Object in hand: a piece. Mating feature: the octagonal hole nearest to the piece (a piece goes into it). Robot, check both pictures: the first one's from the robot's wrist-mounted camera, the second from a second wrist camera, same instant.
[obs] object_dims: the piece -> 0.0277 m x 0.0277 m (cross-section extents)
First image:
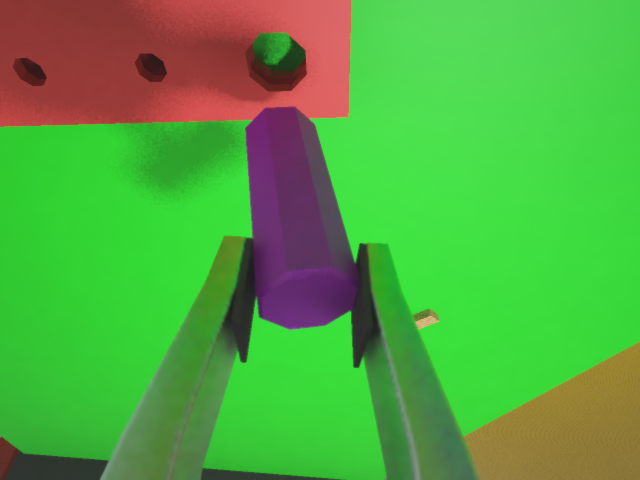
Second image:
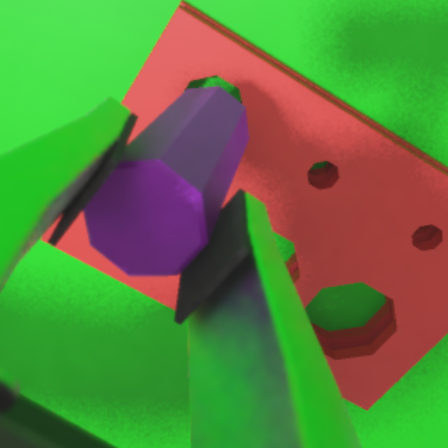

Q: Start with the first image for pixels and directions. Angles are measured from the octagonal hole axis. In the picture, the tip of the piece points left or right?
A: left
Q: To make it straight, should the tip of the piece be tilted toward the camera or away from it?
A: The tip should be tilted 3° toward the camera.
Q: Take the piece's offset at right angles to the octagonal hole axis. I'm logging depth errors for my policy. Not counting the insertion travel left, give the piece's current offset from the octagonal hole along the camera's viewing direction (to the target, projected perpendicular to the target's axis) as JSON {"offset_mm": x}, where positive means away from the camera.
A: {"offset_mm": 7.2}
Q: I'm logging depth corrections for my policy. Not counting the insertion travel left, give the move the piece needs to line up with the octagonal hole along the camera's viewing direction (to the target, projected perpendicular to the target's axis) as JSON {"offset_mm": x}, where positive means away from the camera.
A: {"offset_mm": -7.2}
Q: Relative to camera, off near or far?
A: Far
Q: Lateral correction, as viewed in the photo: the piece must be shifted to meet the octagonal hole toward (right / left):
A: Left
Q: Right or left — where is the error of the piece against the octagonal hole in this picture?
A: Right
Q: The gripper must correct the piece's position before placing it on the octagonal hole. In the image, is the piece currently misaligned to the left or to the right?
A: To the right
